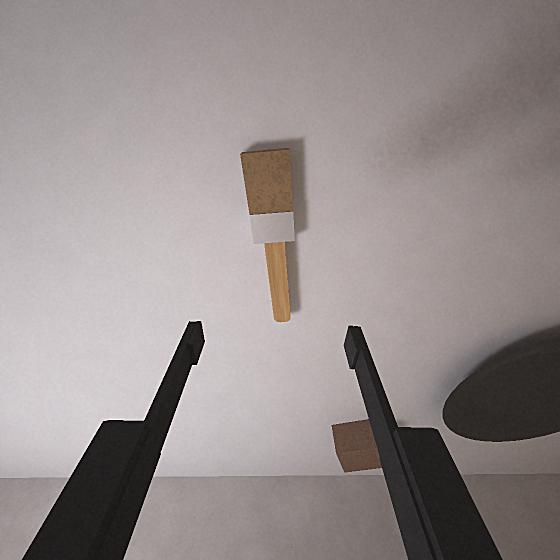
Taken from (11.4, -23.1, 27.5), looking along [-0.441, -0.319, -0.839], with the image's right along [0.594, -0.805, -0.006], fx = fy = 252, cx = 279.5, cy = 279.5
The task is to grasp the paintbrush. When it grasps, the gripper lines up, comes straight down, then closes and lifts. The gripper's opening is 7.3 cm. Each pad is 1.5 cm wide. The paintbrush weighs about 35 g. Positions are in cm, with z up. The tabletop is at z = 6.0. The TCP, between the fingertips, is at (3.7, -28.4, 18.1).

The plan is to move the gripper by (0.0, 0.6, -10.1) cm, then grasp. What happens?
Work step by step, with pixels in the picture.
Open fingertips: (228, 242) and (315, 245)
Their height above the table: 2.0 cm
Way in: clear.
Between the pads: nothing. They close 0.7 cm short of it.
Answer: The fingers miss it, and close on air.
